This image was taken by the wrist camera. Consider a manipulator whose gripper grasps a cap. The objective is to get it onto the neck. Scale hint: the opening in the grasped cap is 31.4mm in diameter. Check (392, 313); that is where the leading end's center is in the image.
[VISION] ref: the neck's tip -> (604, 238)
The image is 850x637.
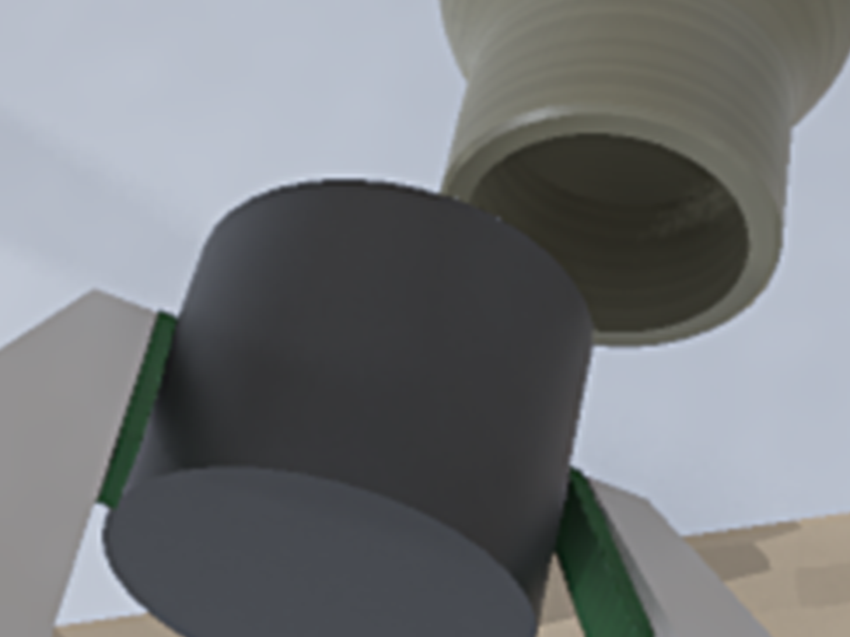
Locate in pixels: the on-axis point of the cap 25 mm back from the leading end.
(323, 565)
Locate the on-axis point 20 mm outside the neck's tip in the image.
(574, 415)
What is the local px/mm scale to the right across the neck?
11.6
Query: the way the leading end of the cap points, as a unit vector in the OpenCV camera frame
[0.25, -0.79, 0.56]
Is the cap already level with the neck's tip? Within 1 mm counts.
No
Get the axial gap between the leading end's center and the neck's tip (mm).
11.9 mm
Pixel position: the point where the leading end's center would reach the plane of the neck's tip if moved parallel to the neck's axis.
(418, 215)
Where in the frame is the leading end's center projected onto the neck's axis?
(587, 340)
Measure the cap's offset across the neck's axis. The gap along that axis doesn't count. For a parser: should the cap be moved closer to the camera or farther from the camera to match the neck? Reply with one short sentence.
It should be moved closer to the camera.
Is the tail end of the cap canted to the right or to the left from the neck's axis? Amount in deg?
Left, 0.9°
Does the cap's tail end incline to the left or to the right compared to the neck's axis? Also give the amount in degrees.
Left, 0.9°
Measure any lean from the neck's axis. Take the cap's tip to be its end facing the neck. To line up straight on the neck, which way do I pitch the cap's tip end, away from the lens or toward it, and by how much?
Away from the lens, 4.1°
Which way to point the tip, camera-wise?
Away from the camera.
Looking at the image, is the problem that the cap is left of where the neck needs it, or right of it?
It's left of it.
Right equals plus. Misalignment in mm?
-16.3 mm
